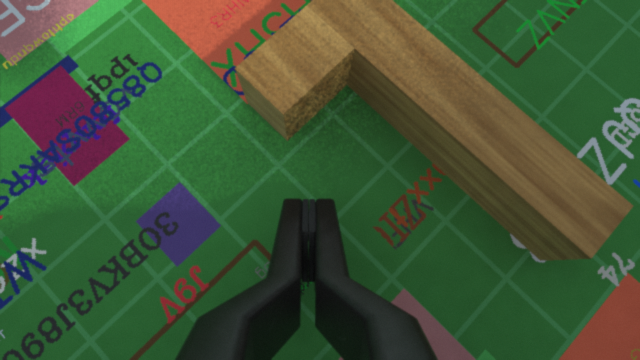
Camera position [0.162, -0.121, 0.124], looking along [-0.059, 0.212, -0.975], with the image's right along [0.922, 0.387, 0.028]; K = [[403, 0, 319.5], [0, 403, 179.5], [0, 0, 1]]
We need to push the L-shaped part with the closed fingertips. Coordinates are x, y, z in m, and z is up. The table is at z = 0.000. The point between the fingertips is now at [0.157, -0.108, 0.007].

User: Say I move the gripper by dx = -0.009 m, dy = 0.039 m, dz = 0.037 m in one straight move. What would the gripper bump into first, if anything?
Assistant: Nothing

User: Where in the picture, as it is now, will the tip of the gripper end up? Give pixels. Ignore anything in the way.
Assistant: [342, 27]

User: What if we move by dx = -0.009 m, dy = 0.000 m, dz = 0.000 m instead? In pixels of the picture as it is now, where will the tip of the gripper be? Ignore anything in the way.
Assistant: [281, 212]
